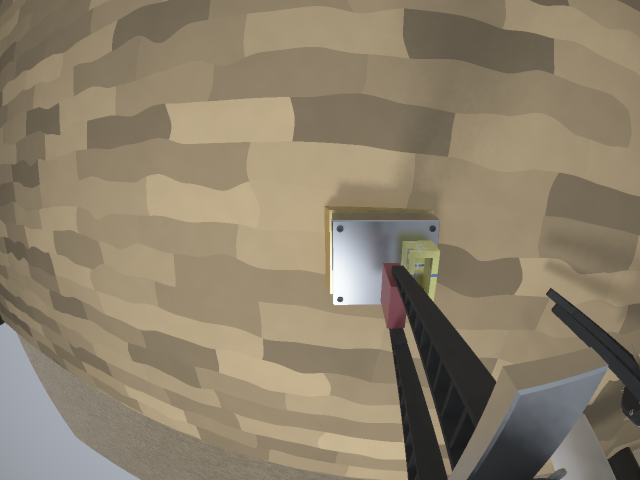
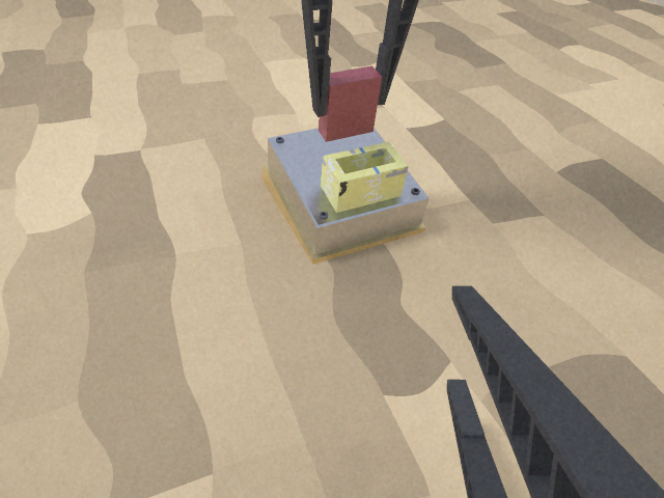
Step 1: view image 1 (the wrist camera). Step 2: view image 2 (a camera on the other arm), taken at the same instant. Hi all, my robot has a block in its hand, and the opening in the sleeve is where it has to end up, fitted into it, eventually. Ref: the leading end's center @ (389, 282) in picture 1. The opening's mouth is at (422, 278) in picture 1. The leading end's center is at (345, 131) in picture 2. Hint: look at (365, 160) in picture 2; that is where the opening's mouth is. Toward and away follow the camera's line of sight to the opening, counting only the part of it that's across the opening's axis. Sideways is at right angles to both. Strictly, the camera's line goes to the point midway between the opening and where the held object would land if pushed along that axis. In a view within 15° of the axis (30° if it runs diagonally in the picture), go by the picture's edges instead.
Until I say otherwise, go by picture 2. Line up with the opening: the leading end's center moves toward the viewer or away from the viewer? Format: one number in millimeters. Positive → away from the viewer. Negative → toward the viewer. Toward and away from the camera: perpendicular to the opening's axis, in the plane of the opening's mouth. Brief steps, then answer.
Picture 2: leading end at (345, 131), opening at (365, 160)
Picture 1: leading end at (389, 282), opening at (422, 278)
Let g be the gap along the axis, d the offset away from picture 2's camera, and s the offset to the right in picture 2
s ≈ -11.8 mm
In picture 2 it looks 12.7 mm out along the axis: 0.78 g + 0.63 d + 0.02 s = 12.7
In picture 1 it looks -8.2 mm out along the axis: 0.49 g - 0.78 d - 0.39 s = -8.2
Solving: g = 2.2 mm, d = 17.8 mm
Final answer: -17.8
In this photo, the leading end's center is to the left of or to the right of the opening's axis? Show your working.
Leading end at (345, 131), opening at (365, 160)
Gap along the axis ≈ 2.3 mm
Pushed straight in, it lands at (345, 135)
Its miss has a component of 23.8 px to the left
Scale that way ≈ 2.02 px/mm
Offset = 23.8 / 2.02 = 11.8 mm
Final answer: Left
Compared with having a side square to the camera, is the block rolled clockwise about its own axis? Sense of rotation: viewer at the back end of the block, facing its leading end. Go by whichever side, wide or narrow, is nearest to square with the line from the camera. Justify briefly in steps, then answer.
Across its leading end, its midline runs from (322, 136) to (368, 126)
Square to the camera, that would run from (320, 128) to (371, 134)
So it's rolled about 28° anticlockwise
Final answer: No
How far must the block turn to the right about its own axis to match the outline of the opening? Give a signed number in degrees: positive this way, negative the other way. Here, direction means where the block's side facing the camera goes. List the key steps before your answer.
Across its leading end, its midline runs from (322, 136) to (368, 126)
Matched to the opening, that would run from (322, 136) to (368, 126)
So it's rolled about 0°
Final answer: 0
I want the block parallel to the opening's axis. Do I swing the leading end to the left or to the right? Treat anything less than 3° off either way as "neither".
neither
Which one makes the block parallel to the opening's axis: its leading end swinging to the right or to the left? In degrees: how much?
1° left
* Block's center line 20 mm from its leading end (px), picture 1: (394, 298)
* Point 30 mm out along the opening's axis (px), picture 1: (435, 301)
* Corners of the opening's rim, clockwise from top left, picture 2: (335, 159), (385, 147), (396, 161), (344, 173)
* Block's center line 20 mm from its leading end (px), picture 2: (349, 96)
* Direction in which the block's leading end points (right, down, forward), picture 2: [-0.07, 0.65, 0.76]
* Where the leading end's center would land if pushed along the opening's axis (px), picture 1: (389, 280)
